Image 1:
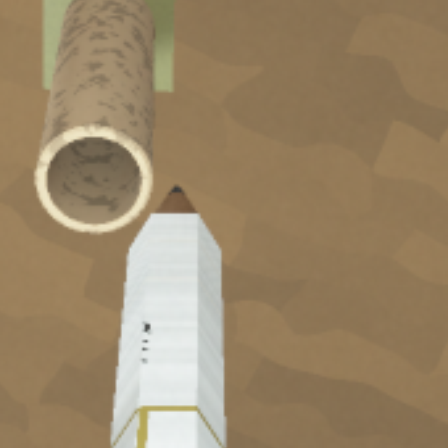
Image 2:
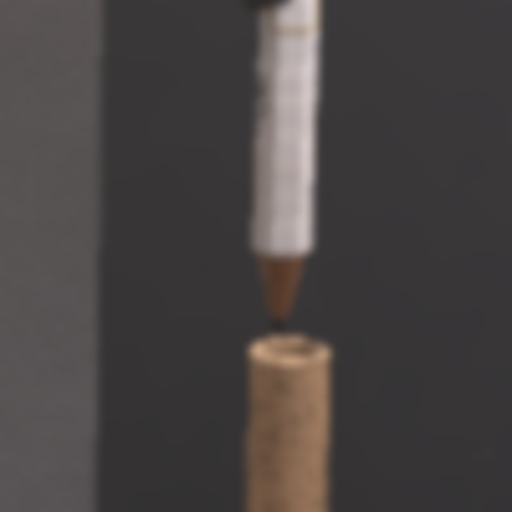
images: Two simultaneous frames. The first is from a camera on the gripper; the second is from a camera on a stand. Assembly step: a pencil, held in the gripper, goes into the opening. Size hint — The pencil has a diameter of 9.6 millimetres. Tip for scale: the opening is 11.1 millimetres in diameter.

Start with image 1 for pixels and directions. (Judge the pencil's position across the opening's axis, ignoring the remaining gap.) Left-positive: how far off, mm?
-9.5 mm

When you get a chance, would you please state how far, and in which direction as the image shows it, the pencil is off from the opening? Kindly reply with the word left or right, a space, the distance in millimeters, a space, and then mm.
right 9.5 mm

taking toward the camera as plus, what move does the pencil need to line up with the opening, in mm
-1.5 mm

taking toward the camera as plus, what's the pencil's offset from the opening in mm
+1.5 mm
